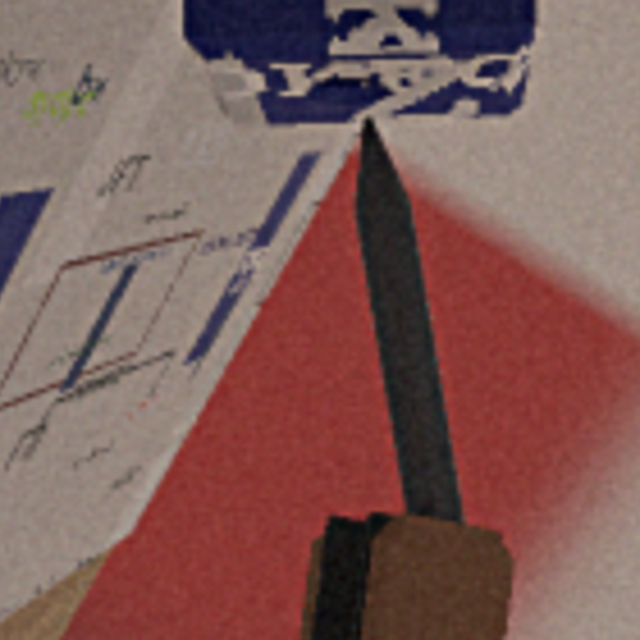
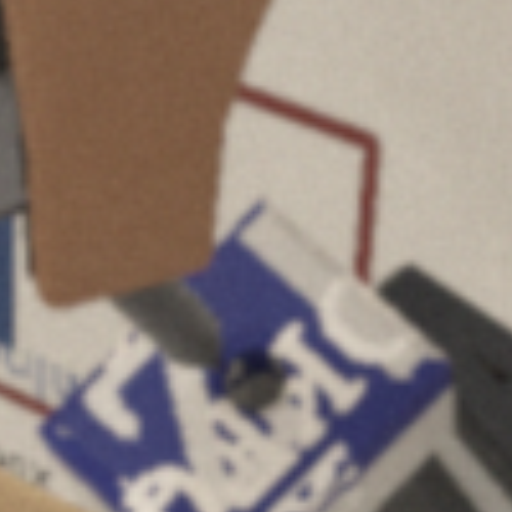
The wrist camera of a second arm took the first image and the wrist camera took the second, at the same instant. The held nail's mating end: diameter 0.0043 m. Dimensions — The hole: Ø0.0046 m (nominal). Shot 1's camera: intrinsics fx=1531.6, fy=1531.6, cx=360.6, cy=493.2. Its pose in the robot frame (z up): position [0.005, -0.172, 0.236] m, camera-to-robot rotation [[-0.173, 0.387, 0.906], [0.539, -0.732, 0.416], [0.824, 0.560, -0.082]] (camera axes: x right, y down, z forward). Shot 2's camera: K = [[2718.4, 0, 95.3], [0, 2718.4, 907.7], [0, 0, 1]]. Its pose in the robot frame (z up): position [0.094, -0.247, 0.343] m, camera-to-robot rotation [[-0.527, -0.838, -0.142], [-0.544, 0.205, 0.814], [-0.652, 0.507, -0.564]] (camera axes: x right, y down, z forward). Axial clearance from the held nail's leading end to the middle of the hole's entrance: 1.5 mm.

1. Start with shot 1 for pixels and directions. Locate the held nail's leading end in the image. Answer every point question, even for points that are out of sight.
(367, 117)

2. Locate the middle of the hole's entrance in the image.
(346, 91)

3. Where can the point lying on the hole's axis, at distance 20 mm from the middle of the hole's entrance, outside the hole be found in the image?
(352, 370)

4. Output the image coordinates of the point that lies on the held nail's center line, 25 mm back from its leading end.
(425, 458)

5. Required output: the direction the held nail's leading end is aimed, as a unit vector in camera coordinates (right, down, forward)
[-0.17, -0.98, -0.07]

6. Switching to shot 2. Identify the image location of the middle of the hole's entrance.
(252, 375)

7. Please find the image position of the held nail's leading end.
(218, 366)

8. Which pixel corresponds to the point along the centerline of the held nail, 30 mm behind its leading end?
(67, 208)

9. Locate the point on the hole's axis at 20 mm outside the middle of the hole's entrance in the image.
(219, 267)

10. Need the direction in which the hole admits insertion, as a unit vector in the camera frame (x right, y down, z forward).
[0.16, 0.15, 0.98]

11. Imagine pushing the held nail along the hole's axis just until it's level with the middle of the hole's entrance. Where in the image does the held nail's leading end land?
(221, 373)

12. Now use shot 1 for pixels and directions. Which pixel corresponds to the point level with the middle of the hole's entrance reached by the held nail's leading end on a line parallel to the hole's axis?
(366, 97)

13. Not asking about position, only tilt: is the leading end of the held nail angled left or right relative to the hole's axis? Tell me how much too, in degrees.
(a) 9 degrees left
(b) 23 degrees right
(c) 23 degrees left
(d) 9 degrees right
a

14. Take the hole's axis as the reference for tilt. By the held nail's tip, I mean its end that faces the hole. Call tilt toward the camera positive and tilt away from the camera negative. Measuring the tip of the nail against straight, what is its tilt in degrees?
+7°

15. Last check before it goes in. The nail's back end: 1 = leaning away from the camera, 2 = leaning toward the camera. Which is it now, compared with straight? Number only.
1

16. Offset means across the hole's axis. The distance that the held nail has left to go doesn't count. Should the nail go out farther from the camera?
No

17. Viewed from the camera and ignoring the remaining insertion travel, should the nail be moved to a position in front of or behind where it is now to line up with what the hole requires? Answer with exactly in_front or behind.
in_front

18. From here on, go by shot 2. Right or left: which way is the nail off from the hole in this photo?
It's off to the left.
